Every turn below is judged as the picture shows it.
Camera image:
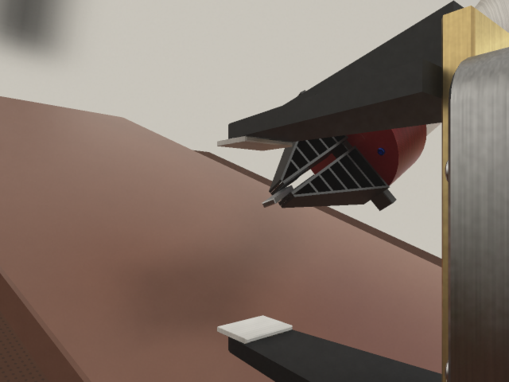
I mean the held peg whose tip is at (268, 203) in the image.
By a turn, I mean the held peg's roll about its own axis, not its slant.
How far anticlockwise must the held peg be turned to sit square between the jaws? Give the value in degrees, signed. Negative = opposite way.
18
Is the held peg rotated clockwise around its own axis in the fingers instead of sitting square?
yes
